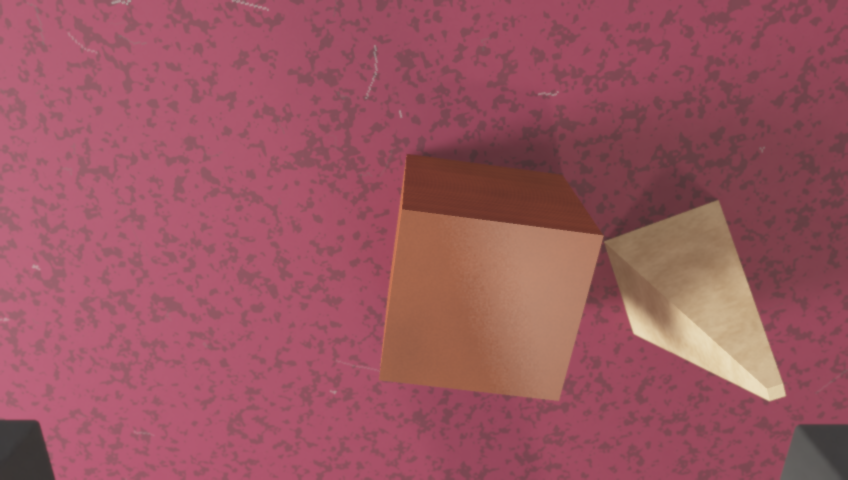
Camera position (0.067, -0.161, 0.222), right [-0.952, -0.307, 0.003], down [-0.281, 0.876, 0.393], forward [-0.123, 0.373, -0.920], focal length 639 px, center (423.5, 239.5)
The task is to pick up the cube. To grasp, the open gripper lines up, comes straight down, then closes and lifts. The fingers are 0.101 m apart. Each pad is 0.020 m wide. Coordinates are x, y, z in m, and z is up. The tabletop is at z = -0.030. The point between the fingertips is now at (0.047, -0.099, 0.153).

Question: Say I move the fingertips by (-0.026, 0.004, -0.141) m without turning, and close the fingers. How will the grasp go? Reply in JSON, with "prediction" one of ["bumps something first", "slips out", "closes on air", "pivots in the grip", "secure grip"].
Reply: {"prediction": "secure grip"}

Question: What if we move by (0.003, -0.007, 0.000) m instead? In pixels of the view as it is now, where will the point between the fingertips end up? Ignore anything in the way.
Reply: (409, 436)

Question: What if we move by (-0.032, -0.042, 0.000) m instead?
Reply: (773, 283)

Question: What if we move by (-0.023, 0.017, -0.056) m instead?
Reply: (490, 379)
